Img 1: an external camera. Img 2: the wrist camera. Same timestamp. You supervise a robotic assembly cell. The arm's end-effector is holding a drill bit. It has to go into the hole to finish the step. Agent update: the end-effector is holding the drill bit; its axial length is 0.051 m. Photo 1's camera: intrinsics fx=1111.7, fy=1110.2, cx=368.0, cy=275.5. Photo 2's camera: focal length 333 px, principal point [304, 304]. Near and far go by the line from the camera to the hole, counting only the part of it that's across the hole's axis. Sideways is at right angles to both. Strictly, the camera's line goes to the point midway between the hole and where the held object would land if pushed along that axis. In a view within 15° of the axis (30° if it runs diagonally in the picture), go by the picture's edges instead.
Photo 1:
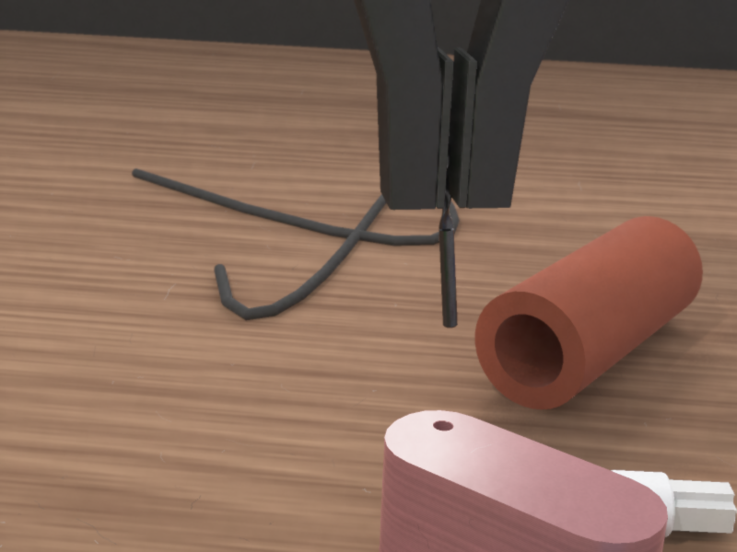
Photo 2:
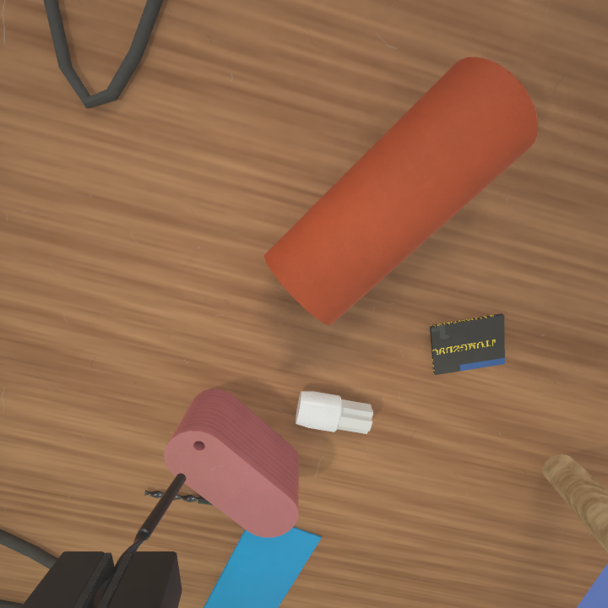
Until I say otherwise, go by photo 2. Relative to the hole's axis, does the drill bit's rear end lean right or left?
left
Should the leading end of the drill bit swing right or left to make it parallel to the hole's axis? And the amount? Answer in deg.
left, 7°
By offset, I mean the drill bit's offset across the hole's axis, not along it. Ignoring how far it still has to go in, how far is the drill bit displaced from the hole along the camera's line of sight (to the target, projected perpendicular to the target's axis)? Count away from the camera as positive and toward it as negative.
-6.4 mm
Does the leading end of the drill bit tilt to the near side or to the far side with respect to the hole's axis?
far side
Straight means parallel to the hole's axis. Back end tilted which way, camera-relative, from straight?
Toward the camera.
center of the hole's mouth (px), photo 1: [443, 425]
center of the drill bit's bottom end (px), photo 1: [450, 326]
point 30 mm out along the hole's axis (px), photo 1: [451, 306]
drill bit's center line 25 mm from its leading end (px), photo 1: [445, 218]
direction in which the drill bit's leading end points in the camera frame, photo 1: [0.06, 0.96, 0.26]
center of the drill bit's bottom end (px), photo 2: [181, 477]
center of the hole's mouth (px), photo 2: [199, 446]
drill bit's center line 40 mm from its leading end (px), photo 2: [96, 605]
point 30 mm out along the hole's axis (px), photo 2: [169, 514]
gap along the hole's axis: 22.1 mm
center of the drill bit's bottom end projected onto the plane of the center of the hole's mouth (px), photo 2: [201, 432]
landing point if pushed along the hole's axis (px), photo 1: [444, 411]
